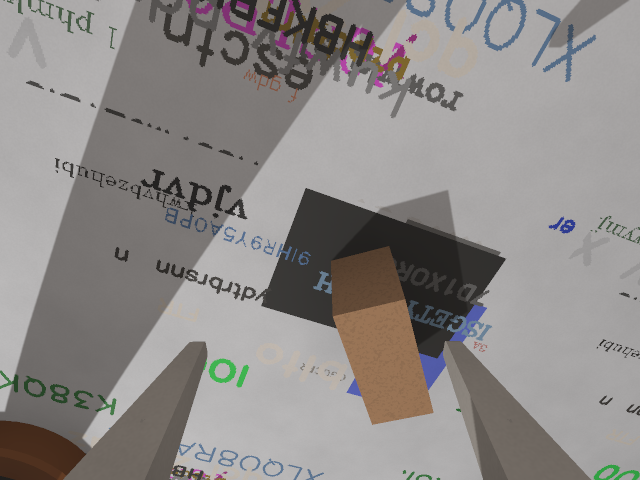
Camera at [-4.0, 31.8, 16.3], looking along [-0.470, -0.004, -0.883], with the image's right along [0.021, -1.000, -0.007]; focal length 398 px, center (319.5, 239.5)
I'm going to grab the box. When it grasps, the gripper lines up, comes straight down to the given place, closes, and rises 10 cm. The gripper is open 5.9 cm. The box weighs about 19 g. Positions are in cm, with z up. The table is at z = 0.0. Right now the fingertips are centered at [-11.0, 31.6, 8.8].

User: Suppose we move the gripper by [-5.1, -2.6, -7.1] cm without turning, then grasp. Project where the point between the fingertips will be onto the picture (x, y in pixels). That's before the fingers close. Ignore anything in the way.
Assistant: [377, 324]

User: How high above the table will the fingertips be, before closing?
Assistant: 1.8 cm

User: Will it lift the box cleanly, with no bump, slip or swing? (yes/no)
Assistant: yes

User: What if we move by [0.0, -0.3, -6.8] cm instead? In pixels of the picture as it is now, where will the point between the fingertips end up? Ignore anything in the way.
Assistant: [331, 226]

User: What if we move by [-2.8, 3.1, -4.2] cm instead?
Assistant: [240, 322]
